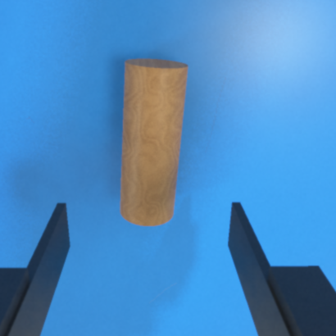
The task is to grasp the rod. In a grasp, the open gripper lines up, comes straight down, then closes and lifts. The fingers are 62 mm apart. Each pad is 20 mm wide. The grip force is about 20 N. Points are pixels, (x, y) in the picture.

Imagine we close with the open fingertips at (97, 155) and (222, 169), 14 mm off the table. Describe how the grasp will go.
It's held firmly, and lifts cleanly.
